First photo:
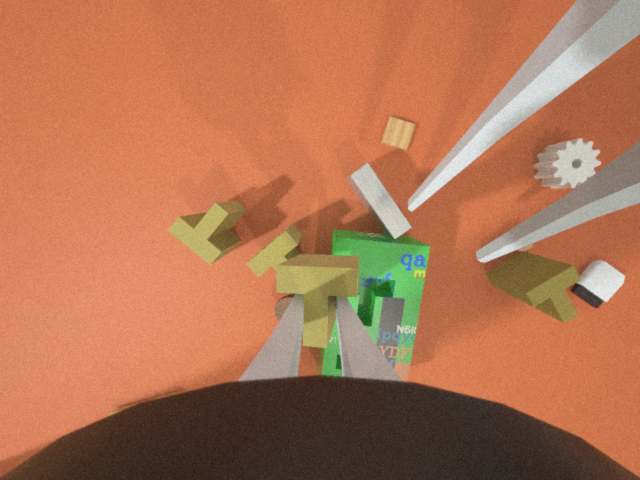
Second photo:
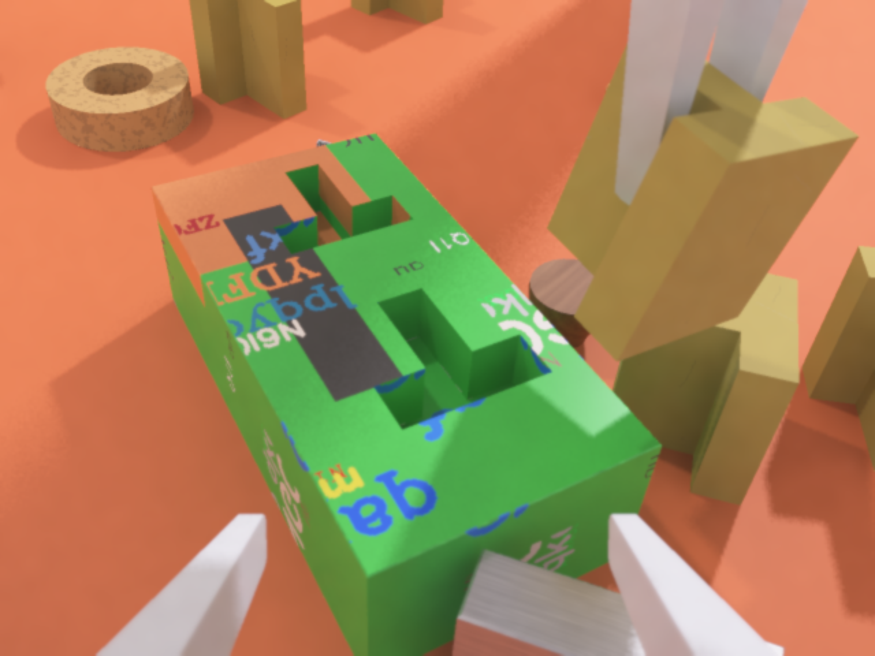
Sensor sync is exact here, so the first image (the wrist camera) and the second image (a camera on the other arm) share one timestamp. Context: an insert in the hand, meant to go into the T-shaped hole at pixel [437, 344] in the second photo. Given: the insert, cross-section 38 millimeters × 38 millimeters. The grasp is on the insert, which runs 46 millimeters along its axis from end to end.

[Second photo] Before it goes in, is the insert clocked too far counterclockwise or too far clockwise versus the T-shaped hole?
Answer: counterclockwise
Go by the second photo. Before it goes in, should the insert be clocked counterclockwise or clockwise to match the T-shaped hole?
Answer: clockwise
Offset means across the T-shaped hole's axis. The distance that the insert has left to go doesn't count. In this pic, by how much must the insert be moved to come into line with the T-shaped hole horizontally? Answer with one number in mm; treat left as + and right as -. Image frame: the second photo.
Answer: +37.8 mm
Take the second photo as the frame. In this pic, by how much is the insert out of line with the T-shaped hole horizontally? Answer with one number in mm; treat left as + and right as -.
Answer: -37.8 mm
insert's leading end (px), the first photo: (329, 284)
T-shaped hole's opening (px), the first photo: (366, 302)
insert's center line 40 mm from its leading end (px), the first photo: (317, 303)
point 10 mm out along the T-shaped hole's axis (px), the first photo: (369, 308)
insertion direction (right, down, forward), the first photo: [0.00, -0.16, 0.99]
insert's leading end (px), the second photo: (620, 278)
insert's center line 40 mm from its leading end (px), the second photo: (705, 118)
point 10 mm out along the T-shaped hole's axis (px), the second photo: (439, 312)
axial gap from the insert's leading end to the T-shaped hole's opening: 24.7 mm
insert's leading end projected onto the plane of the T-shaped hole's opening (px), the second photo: (600, 359)
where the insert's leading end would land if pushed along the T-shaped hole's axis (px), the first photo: (327, 272)
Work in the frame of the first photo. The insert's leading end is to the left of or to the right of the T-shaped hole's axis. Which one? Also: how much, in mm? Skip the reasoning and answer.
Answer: left, 21.7 mm
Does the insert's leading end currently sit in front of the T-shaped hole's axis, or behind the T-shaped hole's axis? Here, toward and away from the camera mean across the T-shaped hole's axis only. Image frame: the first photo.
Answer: in front
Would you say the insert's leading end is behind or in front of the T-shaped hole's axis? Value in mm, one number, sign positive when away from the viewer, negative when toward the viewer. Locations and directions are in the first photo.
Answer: -31.2
